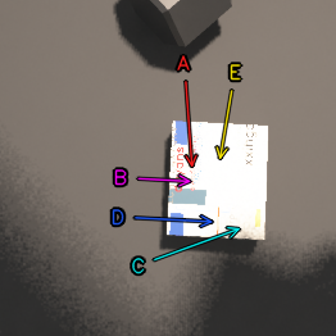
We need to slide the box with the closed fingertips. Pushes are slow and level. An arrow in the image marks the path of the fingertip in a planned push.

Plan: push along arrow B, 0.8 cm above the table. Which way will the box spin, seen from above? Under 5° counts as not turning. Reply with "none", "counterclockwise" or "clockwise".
none
